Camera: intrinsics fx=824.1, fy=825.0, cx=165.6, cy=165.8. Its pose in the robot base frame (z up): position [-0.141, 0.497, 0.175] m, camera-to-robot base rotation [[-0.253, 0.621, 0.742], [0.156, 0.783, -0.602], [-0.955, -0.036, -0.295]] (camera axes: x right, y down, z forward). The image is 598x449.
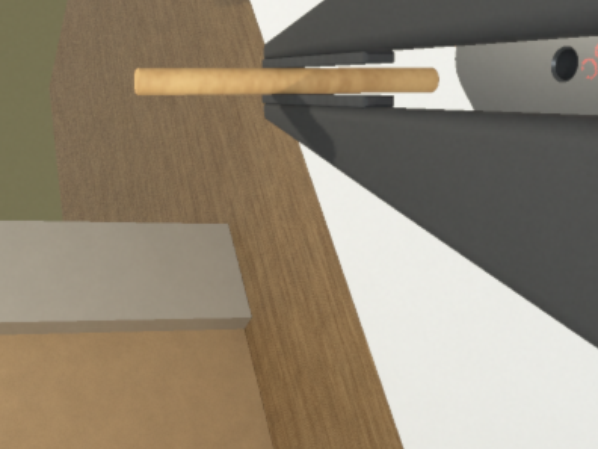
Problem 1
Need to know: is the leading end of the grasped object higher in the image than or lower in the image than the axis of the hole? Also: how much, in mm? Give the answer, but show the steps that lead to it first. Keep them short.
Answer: Tip at [433, 80], hole at [564, 64]
Gap along the axis ≈ 26.8 mm
Pushed straight in, it lands at [548, 89]
Its miss has a component of 26.0 px toward the bottom of the picture
Scale that way ≈ 5.12 px/mm
Offset = 26.0 / 5.12 = 5.1 mm
Answer: lower, 5.1 mm
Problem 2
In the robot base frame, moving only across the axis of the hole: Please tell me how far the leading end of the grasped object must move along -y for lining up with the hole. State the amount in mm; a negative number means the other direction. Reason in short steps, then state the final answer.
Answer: Move toward the bottom of the picture ≈ -5.1 mm, along [0.74, 0.67, 0.00]
Move to the far side ≈ -3.2 mm, along [0.67, -0.74, 0.00]
y: -5.1 × 0.67 + -3.2 × -0.74 = -1.0 mm
Answer: +1.0
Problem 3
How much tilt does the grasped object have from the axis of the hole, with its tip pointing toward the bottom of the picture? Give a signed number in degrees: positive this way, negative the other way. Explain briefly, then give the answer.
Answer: Tip at [433, 80]
50 mm back along its center line: [177, 81]
If it were straight, that would be at [184, 60]
The difference has a component of 22.0 px toward the bottom of the picture
At about 5.73 px/mm, that's 22.0 / 5.73 = 3.8 mm
Its back end leans asin(3.8 / 50) = 4° that way, so its tip points toward the top of the picture
Answer: -4
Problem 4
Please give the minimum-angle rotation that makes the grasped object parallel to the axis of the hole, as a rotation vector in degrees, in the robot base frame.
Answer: [-1, -7, 0]
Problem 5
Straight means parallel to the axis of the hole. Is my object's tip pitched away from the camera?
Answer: No.
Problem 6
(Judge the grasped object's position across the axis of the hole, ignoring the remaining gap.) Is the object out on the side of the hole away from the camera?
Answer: Yes
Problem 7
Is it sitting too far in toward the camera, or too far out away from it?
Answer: Too far out away from it
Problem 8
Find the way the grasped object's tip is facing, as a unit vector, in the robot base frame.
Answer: [-0.11, 0.01, -0.99]
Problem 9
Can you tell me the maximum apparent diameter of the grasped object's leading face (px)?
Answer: 25 px
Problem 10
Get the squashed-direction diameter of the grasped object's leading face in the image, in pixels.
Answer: 13 px
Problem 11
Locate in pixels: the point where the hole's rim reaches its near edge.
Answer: [576, 65]
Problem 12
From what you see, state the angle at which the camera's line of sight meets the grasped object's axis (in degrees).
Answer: 60 degrees
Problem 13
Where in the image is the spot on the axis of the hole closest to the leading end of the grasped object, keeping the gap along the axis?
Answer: [447, 53]
